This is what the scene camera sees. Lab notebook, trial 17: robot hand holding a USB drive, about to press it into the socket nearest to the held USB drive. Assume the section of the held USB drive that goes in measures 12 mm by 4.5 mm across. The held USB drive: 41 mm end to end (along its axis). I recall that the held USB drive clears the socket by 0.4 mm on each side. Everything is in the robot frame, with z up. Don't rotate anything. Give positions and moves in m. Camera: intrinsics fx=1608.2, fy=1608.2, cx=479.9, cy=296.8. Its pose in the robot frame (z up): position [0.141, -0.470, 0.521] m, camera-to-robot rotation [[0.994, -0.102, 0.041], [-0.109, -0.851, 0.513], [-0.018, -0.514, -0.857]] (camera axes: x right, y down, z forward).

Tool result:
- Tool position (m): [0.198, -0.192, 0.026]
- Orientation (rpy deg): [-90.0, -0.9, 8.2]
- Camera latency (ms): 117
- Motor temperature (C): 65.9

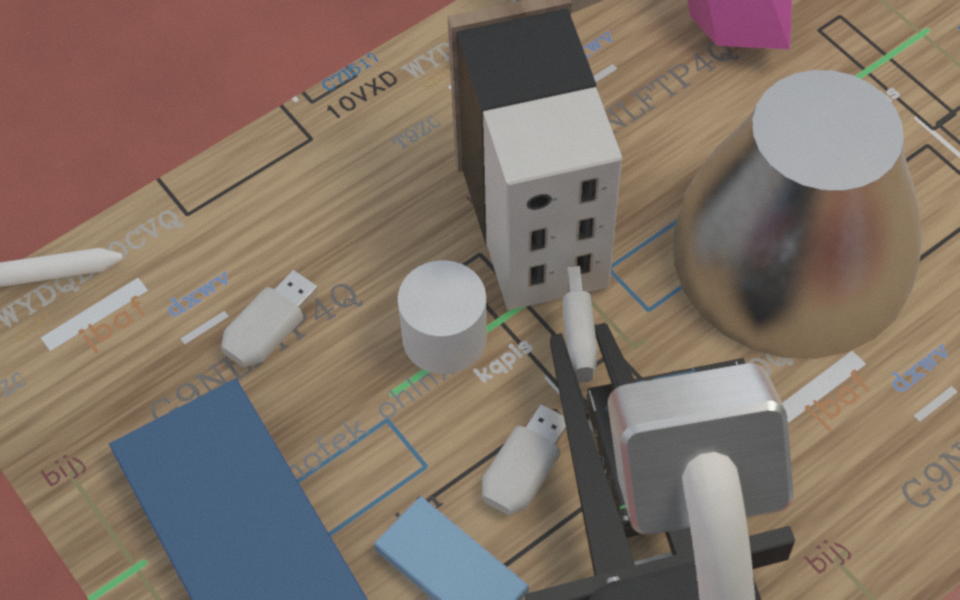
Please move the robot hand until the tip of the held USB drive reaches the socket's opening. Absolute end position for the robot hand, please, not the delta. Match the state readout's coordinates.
[0.202, -0.188, 0.026]

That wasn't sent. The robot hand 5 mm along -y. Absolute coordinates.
[0.198, -0.197, 0.026]
